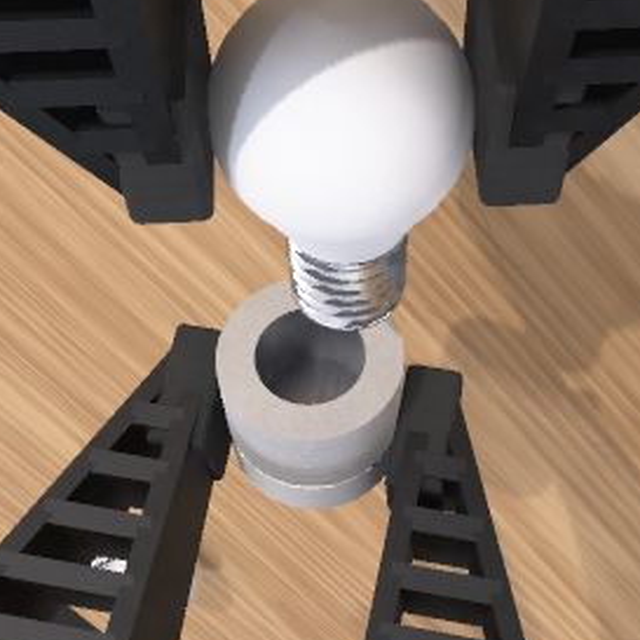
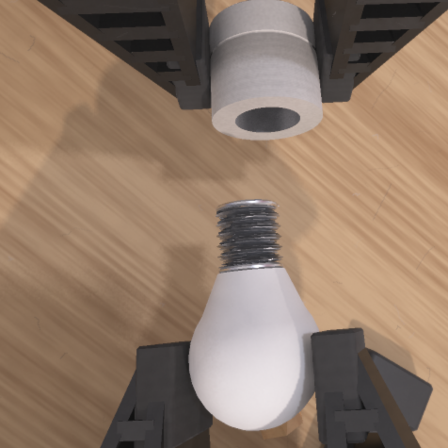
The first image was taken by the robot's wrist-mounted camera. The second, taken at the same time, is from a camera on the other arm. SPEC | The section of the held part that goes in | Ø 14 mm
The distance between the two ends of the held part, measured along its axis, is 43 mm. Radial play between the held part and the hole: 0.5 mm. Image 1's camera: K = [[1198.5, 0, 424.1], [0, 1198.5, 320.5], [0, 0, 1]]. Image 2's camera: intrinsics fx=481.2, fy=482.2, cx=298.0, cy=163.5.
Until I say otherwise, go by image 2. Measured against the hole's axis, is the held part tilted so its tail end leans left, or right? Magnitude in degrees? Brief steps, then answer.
Leading end at (247, 205)
30 mm back along its center line: (256, 353)
If it were straight, that would be at (254, 353)
The difference has a component of 2.0 px right
At about 5.06 px/mm, that's 2.0 / 5.06 = 0.4 mm
Its tail end leans asin(0.4 / 30) = 1° that way, so its leading end points left
So: 1° right
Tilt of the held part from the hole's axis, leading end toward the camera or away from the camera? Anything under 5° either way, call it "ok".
ok
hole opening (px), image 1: (310, 355)
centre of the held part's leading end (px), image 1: (348, 285)
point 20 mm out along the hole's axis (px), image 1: (302, 274)
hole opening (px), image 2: (267, 120)
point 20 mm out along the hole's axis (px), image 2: (273, 205)
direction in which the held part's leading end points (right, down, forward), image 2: [-0.09, -0.96, 0.26]
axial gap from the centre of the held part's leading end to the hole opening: 19.5 mm
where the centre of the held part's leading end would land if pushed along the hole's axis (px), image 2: (243, 121)
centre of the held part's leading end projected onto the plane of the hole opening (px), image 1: (351, 363)
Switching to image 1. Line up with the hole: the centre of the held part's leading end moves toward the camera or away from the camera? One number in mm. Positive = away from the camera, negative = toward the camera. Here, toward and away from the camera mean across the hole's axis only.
1.7
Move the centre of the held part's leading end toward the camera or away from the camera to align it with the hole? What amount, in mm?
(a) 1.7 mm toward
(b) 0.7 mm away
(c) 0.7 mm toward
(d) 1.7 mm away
d
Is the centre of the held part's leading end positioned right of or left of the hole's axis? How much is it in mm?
5.4 mm right
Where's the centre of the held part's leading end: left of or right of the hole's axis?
right
